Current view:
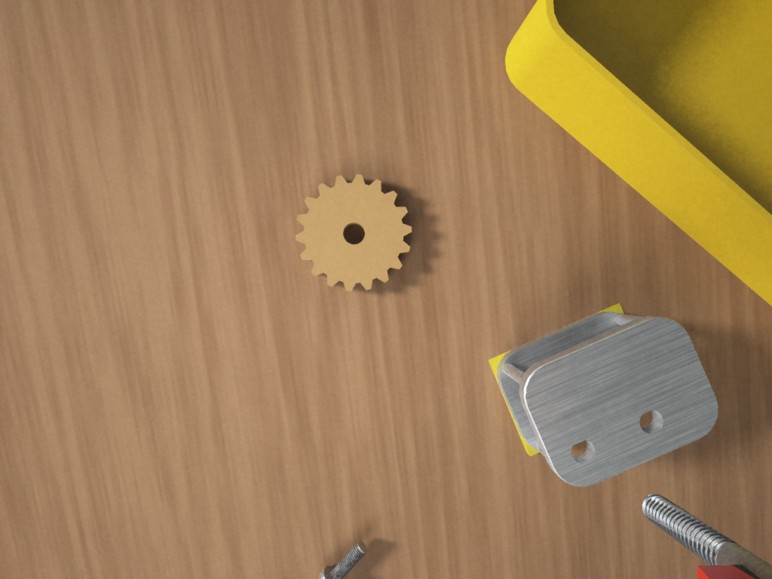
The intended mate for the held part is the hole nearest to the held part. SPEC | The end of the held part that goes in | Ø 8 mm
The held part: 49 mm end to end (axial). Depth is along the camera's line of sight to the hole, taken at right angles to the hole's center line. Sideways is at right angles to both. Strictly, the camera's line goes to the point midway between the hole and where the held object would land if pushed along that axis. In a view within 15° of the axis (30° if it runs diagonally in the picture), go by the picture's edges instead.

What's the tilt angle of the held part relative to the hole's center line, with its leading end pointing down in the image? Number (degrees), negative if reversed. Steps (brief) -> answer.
Leading end at (654, 507)
20 mm back along its center line: (715, 549)
If it were straight, that would be at (715, 556)
The difference has a component of 5.7 px up in the image
At about 4.21 px/mm, that's 5.7 / 4.21 = 1.4 mm
Its rear end leans asin(1.4 / 20) = 4° that way, so its leading end points down in the image
=> 4

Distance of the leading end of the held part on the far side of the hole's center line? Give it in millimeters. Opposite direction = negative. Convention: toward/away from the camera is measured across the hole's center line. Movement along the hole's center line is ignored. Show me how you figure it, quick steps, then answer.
Leading end at (654, 507), hole at (583, 451)
Gap along the axis ≈ 28.9 mm
Pushed straight in, it lands at (598, 461)
Its miss has a component of 17.8 px away from the camera
Scale that way ≈ 2.72 px/mm
Offset = 17.8 / 2.72 = 6.5 mm
=> 6.5
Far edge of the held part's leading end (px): (665, 515)
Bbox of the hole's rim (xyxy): [571, 439, 595, 463]
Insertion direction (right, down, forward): [0.00, 0.00, 1.00]
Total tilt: 5°
